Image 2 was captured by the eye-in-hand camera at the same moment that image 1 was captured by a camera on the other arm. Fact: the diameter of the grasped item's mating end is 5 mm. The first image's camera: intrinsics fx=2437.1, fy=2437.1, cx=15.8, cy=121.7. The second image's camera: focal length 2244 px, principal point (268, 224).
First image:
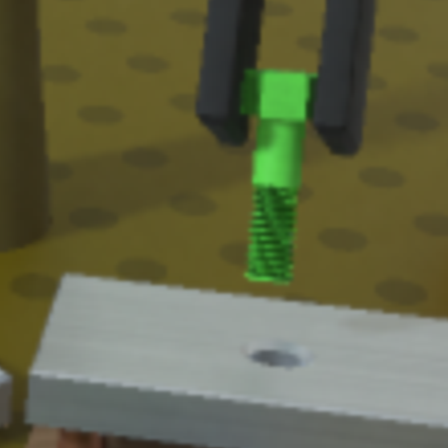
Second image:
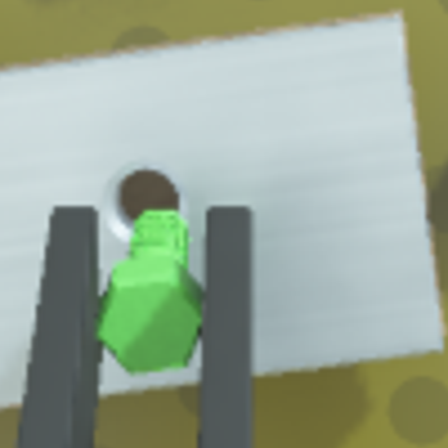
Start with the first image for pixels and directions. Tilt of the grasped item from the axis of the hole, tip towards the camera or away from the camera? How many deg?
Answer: 12° towards
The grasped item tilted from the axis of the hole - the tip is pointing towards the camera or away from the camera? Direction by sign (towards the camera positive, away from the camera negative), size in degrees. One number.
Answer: 12
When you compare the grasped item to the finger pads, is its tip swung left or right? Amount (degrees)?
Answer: 0°
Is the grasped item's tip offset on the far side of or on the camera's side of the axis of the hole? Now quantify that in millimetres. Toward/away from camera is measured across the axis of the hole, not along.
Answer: 2.3 mm to the far side
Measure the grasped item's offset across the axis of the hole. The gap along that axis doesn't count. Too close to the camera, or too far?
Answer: Too far.
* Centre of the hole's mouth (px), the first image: (277, 353)
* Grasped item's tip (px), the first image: (269, 279)
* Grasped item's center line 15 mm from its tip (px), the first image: (280, 133)
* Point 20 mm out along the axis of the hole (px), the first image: (300, 167)
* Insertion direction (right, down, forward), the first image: [-0.08, 0.96, 0.28]
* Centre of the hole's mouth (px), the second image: (145, 202)
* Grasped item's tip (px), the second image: (160, 236)
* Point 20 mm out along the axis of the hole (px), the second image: (117, 228)
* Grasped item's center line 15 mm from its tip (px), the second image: (153, 297)
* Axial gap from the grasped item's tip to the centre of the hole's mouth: 7.1 mm
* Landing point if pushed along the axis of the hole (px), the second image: (169, 226)
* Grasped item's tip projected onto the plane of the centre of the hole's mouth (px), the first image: (261, 343)
